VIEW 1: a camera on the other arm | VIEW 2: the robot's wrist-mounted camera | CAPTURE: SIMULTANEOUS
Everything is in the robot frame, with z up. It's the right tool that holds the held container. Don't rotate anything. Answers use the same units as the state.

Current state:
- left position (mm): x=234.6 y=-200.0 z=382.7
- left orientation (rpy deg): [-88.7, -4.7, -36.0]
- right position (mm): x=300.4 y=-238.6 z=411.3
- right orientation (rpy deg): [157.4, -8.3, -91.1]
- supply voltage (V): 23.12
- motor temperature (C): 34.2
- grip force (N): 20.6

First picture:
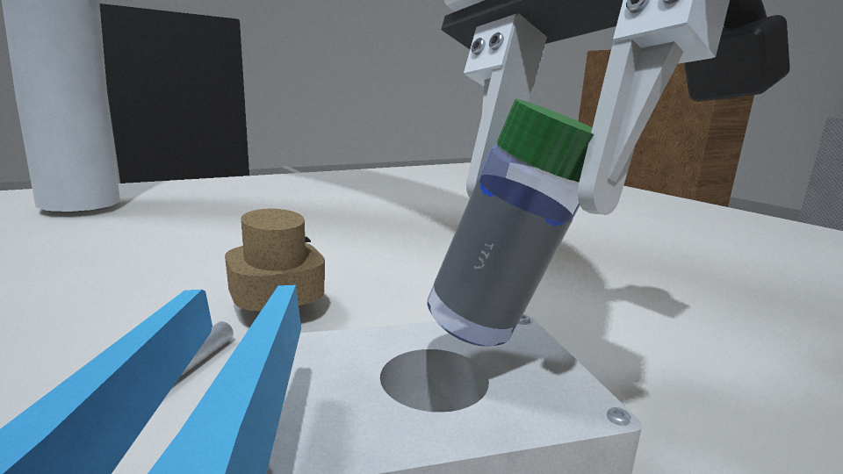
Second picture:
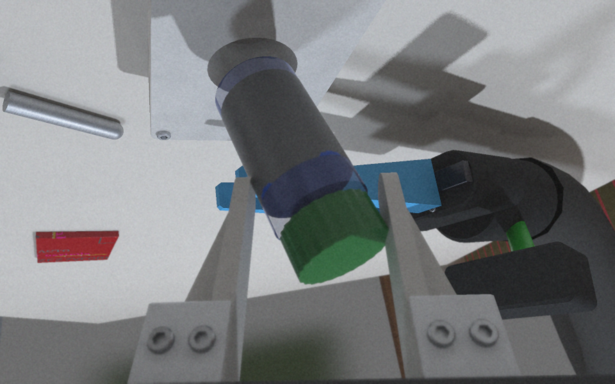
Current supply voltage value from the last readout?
23.12 V

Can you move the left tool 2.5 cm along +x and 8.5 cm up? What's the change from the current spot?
x=25.0 y=0.0 z=85.0

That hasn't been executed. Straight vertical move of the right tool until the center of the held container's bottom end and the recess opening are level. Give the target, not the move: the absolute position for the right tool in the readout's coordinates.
x=300.4 y=-238.6 z=395.0
